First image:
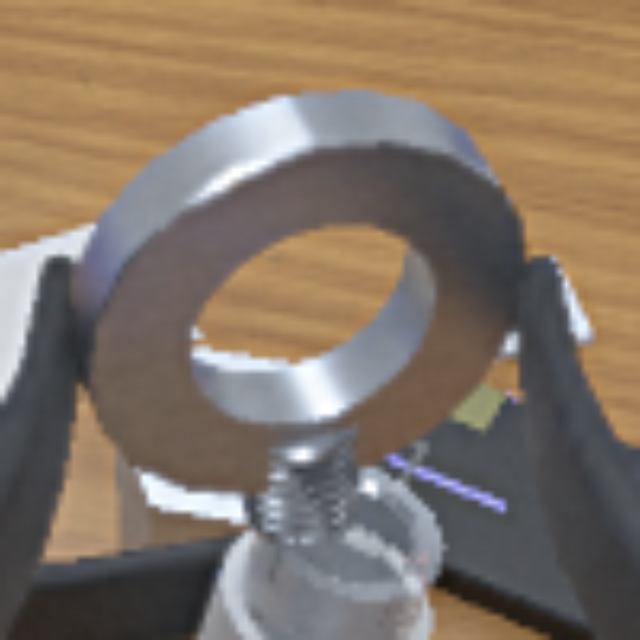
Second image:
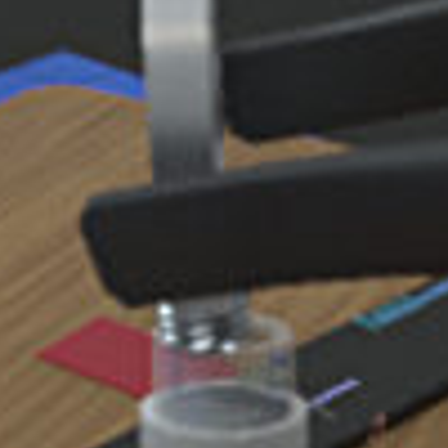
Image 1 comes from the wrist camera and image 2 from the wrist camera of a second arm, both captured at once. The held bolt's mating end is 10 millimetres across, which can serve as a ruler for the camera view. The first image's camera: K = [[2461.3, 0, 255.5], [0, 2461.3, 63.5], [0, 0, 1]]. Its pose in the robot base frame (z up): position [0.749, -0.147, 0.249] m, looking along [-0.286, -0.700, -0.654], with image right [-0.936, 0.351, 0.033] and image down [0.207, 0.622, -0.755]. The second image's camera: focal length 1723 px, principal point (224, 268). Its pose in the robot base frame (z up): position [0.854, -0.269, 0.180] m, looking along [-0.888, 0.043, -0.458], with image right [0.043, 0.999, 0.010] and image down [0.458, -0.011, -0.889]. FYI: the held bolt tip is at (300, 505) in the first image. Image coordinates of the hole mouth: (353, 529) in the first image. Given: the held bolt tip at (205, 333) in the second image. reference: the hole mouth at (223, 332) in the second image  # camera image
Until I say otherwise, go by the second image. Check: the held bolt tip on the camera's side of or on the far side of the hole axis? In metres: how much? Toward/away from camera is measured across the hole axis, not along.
Camera's side, 0.0044 m
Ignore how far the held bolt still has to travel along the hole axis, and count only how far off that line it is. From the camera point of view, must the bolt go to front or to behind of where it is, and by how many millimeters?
To behind, 4.4 mm
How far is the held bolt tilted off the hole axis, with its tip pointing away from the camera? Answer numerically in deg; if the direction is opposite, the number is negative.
14
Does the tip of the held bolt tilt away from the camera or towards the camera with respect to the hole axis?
Away
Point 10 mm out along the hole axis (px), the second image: (223, 242)
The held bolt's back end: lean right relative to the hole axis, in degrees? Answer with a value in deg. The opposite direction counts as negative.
-4
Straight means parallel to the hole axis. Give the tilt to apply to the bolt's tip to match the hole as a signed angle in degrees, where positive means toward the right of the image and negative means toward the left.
-4°
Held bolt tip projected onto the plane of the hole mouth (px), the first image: (296, 515)
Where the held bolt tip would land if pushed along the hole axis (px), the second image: (205, 344)
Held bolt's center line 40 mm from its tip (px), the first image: (301, 122)
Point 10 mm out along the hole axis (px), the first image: (386, 444)
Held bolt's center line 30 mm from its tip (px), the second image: (184, 67)
